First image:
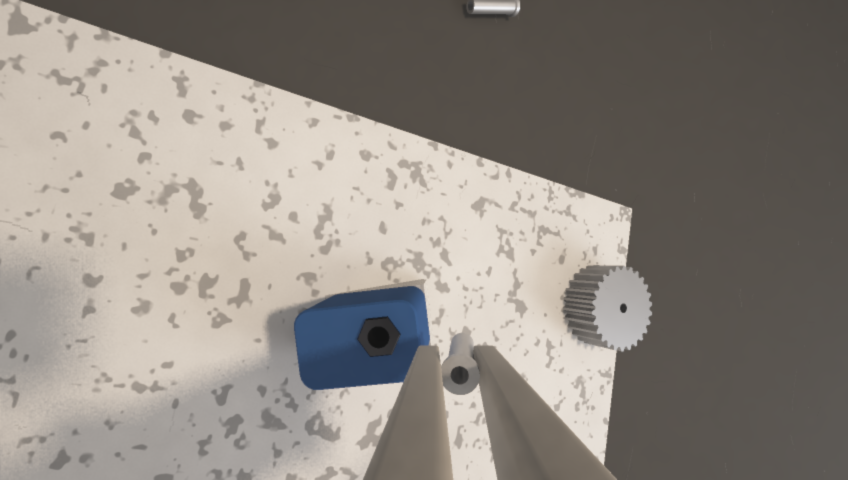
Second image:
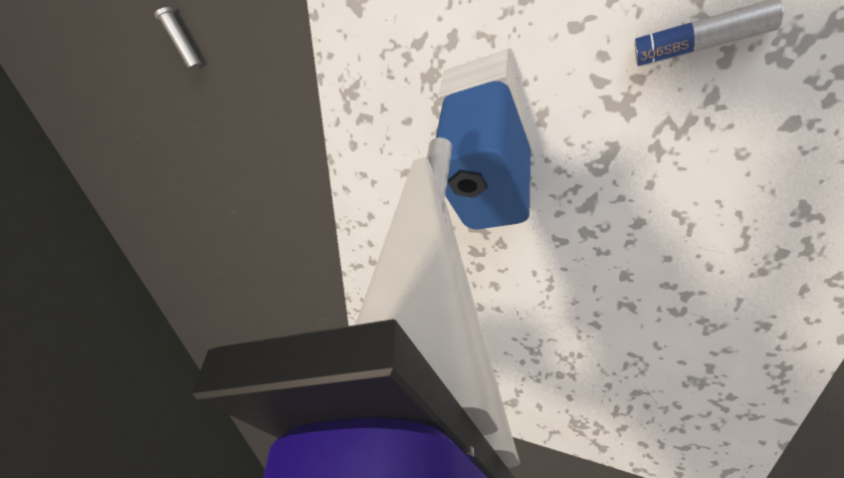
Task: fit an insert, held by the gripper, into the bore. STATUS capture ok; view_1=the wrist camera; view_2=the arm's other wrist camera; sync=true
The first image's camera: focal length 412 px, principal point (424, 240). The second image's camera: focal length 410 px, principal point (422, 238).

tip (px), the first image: (462, 344)
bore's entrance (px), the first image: (378, 337)
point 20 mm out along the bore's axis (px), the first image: (366, 353)
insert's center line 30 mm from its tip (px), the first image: (459, 374)
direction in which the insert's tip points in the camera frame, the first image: [0.12, -0.02, 0.99]
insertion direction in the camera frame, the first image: [0.08, -0.02, 1.00]
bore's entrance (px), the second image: (467, 186)
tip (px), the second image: (440, 146)
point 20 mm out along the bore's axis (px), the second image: (462, 227)
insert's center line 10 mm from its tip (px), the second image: (436, 169)
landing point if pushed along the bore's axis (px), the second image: (443, 127)
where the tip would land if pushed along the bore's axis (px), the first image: (462, 337)
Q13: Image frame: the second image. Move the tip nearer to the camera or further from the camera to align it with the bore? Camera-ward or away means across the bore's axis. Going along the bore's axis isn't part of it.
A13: further
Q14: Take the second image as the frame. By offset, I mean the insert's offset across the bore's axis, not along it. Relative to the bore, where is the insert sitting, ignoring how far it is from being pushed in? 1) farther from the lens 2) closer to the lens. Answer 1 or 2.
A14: 2
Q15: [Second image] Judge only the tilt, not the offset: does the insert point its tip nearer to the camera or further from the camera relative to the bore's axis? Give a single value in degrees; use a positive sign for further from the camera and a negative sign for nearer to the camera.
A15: -2.1
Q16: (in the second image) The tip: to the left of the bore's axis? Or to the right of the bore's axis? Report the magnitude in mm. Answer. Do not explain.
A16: left, 12 mm
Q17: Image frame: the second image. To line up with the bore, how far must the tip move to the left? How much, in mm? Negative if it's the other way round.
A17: -12
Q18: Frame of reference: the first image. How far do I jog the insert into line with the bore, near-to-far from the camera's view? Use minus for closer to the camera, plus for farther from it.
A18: +10 mm
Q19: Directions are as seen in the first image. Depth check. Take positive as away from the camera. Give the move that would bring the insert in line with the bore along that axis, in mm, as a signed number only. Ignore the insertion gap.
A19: +10
